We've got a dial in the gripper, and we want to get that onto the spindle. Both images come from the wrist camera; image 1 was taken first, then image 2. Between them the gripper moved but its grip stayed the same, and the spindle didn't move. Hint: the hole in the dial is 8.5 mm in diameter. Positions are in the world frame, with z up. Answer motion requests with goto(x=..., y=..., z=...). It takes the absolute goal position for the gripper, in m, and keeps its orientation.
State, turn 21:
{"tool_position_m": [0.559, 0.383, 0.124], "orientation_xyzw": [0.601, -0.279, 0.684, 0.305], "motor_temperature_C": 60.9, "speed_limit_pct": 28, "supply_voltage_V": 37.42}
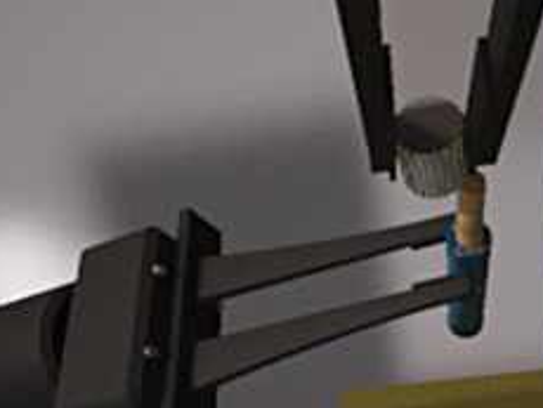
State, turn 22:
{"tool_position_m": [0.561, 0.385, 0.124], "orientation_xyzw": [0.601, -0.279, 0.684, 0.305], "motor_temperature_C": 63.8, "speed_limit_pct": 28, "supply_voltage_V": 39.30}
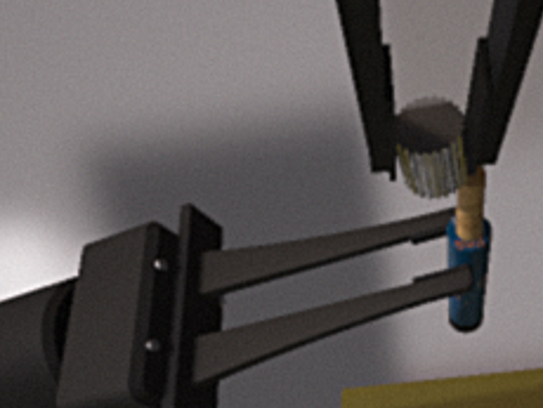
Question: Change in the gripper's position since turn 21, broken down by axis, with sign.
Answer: [0.002, 0.002, 0.000]
